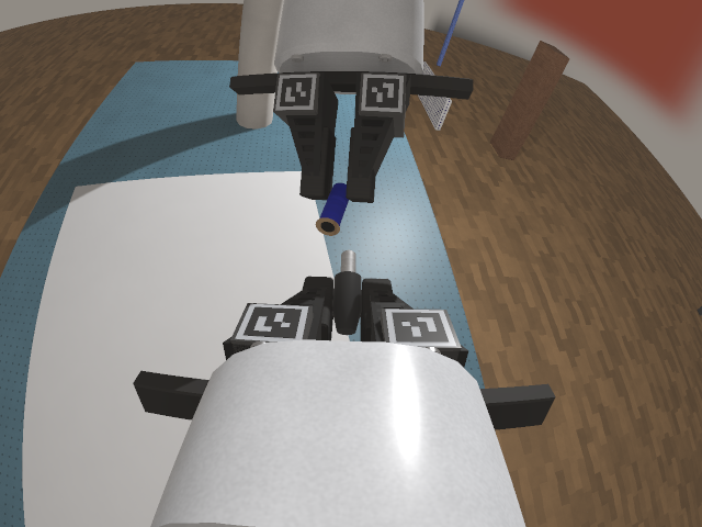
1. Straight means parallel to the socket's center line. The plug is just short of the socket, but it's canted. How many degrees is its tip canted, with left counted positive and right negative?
+13°
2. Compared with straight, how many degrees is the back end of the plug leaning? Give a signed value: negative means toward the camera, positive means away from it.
+3°
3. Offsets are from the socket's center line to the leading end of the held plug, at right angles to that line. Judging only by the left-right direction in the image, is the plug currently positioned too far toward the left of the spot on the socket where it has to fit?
No
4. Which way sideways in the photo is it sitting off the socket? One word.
right
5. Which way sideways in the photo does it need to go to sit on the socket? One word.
left
